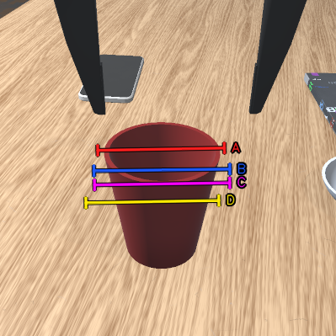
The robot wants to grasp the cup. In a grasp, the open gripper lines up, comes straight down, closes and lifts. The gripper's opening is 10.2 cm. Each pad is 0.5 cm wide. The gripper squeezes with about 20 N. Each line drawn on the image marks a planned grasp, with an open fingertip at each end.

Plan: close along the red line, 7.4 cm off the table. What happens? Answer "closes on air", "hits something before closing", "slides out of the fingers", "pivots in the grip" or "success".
slides out of the fingers
